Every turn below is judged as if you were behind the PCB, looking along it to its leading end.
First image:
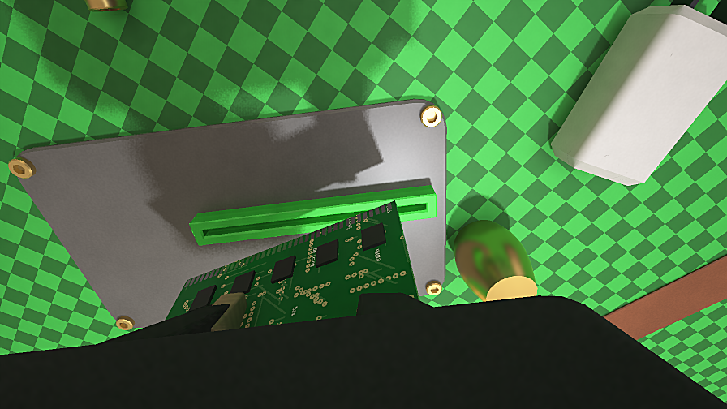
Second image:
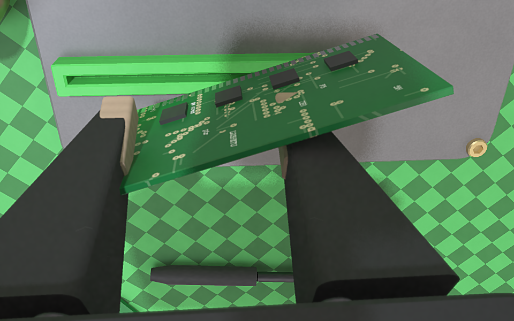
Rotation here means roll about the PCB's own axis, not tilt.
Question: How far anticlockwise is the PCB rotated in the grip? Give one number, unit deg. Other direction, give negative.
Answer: 17

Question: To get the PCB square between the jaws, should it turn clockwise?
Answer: yes
